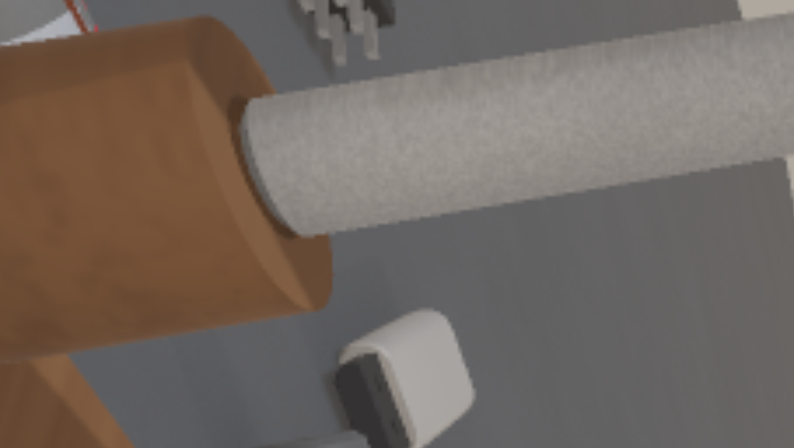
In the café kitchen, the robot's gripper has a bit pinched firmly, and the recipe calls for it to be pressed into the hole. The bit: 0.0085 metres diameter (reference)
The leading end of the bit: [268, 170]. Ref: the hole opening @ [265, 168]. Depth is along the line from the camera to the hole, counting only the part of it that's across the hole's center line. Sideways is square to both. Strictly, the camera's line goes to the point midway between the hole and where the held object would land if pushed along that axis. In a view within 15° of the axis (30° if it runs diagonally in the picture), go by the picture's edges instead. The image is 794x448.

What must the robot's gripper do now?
It's lined up and straight, so slide it straight in.
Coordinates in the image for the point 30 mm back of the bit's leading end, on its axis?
[719, 96]
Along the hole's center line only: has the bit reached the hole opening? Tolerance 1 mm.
yes
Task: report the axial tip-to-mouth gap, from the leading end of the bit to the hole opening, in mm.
0.2 mm
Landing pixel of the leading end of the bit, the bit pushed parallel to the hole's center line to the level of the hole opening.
[265, 171]
